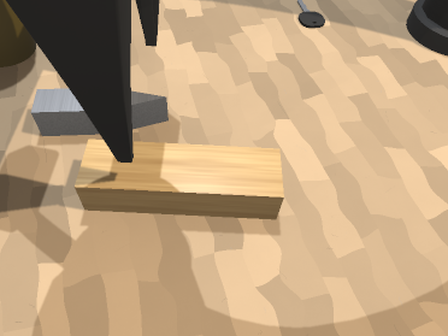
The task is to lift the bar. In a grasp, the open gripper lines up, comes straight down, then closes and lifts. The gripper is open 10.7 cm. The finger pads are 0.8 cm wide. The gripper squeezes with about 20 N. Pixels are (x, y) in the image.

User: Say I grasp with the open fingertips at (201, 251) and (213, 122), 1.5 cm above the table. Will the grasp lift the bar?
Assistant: Yes
